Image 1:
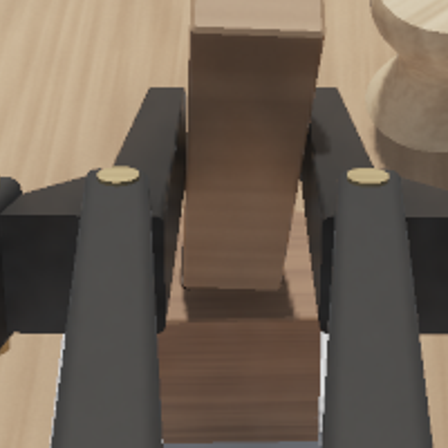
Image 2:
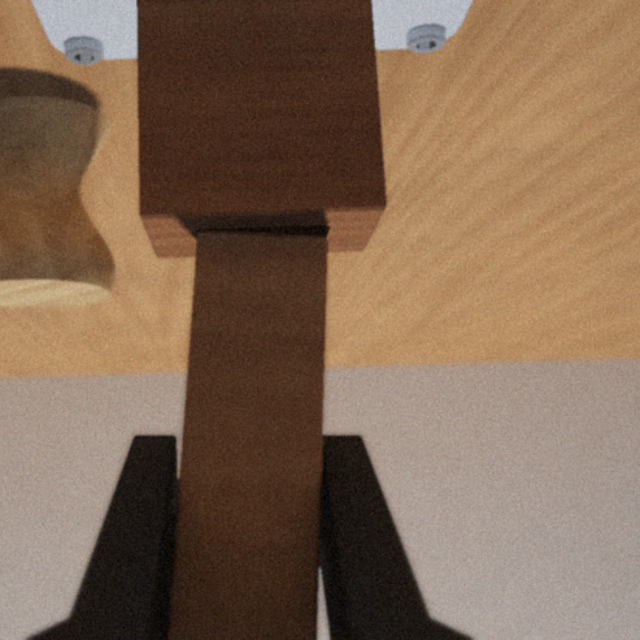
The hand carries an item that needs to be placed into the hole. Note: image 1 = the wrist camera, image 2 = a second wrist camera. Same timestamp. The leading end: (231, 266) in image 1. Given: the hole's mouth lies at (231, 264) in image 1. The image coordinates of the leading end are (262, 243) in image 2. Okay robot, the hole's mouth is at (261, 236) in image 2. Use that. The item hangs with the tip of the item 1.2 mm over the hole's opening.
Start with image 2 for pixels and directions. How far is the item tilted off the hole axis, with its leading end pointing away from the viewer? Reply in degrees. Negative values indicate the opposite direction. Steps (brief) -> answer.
If it were straight, the item would be seen about 76° from end-on
It's seen about 71° from end-on
Its back end leans 76 - 71 = 5° toward the viewer, so its leading end points away from the viewer
=> 5

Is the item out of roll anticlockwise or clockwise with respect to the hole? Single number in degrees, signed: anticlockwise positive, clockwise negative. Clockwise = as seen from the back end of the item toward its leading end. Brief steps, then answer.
Across its leading end, its midline runs from (203, 240) to (321, 246)
Matched to the hole, that would run from (203, 240) to (321, 246)
So it's rolled about 0°
=> 0

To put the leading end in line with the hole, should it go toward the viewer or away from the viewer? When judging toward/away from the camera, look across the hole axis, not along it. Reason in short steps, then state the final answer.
Image 2: leading end at (262, 243), hole at (261, 236)
Image 1: leading end at (231, 266), hole at (231, 264)
Let g be the gap along the axis, d the offset away from image 2's camera, and s the offset to the right in image 2
s ≈ 0.0 mm
In image 2 it looks 0.8 mm out along the axis: 0.97 g + 0.24 d = 0.8
In image 1 it looks -0.3 mm out along the axis: 0.56 g + 0.82 d + 0.03 s = -0.3
Solving: g = 1.1 mm, d = -1.1 mm
=> away

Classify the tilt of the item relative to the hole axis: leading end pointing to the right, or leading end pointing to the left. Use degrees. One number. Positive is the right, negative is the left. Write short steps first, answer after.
Leading end at (262, 243)
30 mm back along its center line: (249, 492)
If it were straight, that would be at (272, 493)
The difference has a component of 22.9 px to the left
At about 8.69 px/mm, that's 22.9 / 8.69 = 2.6 mm
Its back end leans asin(2.6 / 30) = 5° that way, so its leading end points to the right
=> 5
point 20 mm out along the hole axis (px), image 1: (226, 188)
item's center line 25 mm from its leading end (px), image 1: (240, 182)
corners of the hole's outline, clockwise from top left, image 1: (181, 241), (281, 239), (283, 287), (179, 289)
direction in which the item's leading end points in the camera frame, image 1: [-0.06, 0.59, 0.81]
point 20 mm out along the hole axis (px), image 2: (268, 397)
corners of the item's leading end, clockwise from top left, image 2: (201, 229), (324, 236), (319, 256), (204, 250)
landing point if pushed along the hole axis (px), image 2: (261, 234)
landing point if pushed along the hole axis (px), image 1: (231, 270)

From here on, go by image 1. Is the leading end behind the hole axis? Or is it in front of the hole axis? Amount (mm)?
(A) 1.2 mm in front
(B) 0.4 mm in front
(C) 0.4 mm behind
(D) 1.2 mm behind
A

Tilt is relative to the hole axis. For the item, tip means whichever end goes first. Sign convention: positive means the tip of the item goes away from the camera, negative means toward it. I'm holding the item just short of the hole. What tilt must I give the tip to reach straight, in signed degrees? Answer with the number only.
-6

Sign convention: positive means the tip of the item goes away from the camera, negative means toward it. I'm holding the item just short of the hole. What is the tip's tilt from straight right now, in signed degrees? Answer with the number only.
6
